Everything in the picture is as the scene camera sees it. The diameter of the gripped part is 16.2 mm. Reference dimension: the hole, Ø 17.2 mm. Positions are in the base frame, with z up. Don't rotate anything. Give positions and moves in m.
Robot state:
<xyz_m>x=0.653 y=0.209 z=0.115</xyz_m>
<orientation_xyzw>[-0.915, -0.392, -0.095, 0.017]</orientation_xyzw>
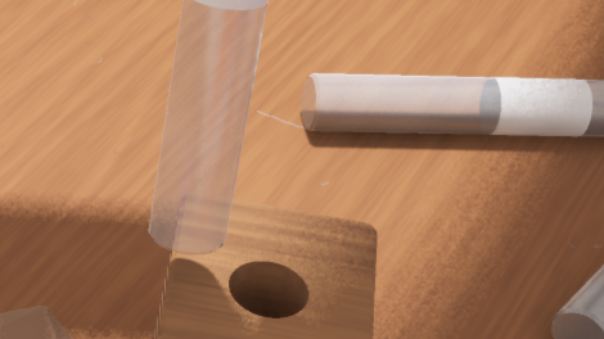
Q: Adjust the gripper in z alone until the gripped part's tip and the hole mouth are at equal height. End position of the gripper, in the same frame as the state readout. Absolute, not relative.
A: x=0.653 y=0.209 z=0.105

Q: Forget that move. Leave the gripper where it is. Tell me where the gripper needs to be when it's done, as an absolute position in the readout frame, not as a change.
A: x=0.653 y=0.209 z=0.115
